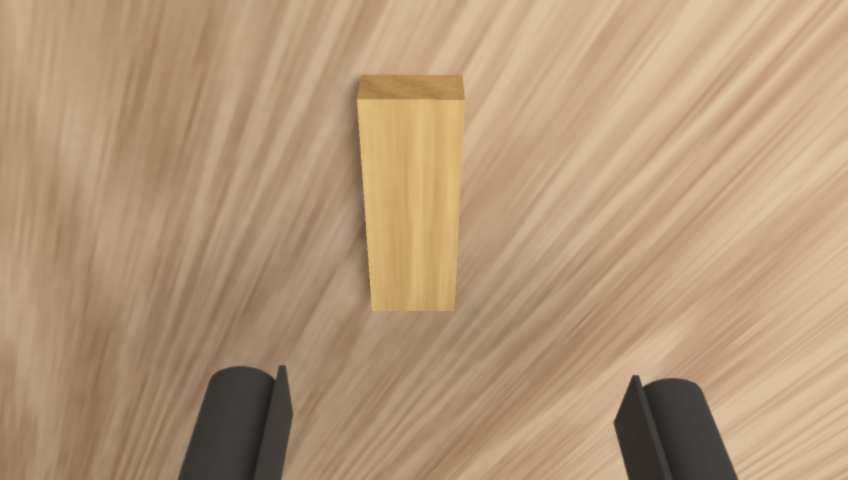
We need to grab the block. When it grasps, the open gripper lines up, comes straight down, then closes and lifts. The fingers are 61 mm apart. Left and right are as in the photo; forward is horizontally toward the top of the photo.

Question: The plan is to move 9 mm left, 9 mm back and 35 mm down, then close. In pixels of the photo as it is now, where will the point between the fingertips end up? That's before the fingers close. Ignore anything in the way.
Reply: (413, 294)

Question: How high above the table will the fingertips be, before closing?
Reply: 17 mm

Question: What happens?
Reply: The fingers miss it, and close on air.

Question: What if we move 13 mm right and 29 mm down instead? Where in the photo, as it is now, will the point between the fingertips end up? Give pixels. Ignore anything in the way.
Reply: (512, 282)

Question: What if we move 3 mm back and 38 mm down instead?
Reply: (450, 265)

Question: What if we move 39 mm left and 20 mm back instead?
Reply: (260, 452)

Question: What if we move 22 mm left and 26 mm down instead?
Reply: (350, 293)

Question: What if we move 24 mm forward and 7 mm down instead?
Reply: (460, 275)

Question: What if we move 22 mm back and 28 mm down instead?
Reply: (449, 353)

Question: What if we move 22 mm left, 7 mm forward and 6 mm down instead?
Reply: (335, 345)

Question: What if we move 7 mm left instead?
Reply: (417, 396)
